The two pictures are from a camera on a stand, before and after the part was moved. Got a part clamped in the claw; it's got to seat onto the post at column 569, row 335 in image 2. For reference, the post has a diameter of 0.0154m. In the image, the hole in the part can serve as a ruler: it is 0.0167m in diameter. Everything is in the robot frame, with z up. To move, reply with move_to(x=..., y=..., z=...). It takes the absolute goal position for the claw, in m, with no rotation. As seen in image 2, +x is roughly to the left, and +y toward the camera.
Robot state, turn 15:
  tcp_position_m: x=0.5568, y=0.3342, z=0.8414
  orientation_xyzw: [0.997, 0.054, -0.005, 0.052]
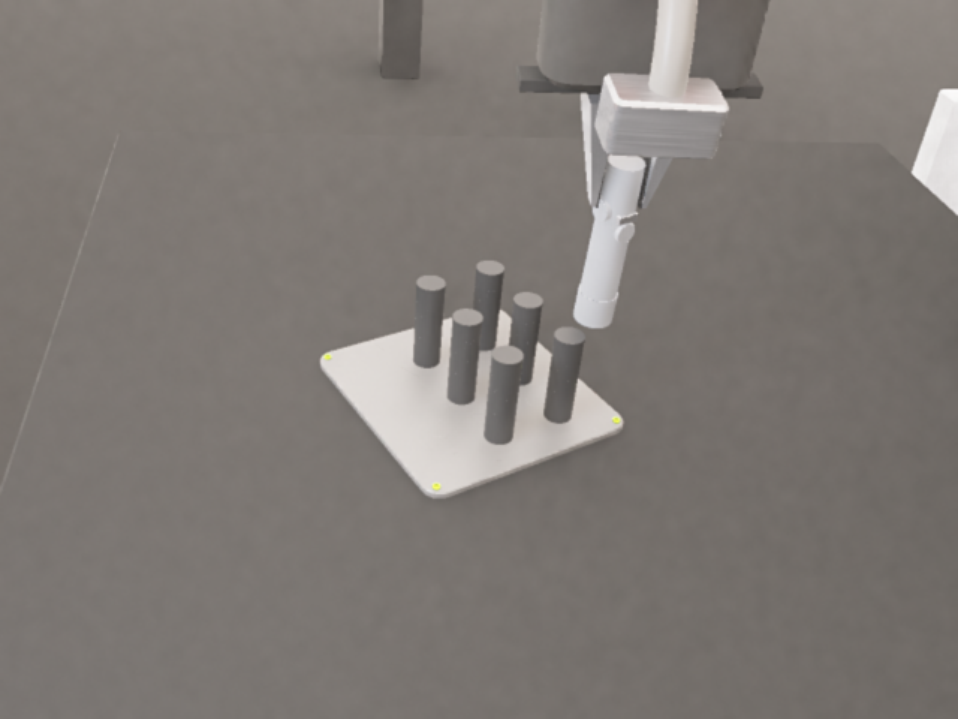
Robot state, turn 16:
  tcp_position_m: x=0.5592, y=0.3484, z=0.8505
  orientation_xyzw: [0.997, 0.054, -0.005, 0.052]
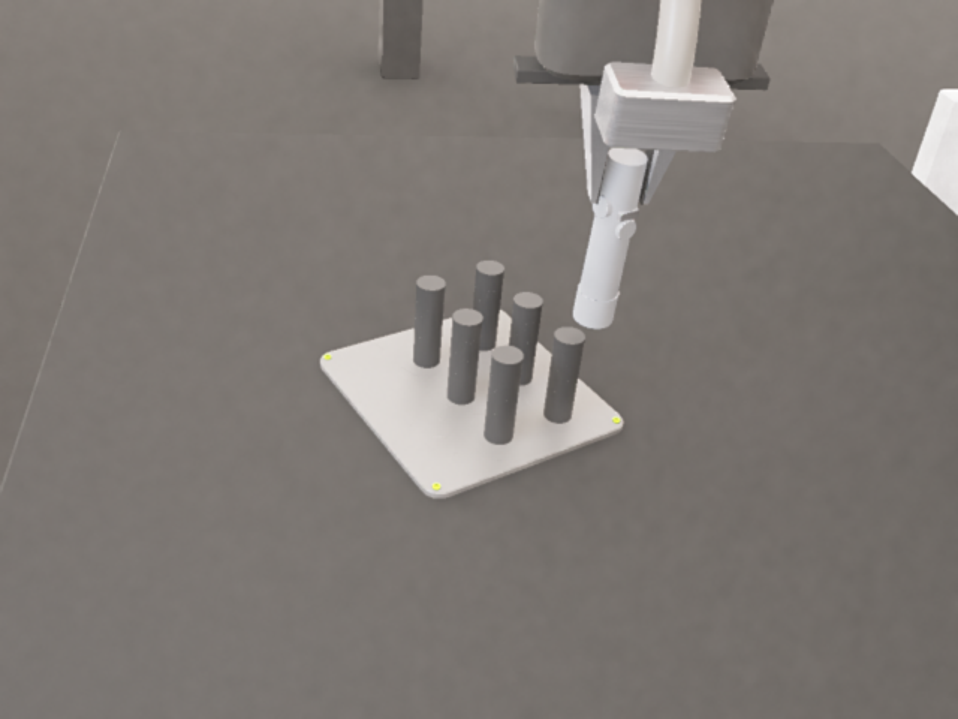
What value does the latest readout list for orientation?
[0.997, 0.054, -0.005, 0.052]

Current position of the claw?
x=0.5592, y=0.3484, z=0.8505
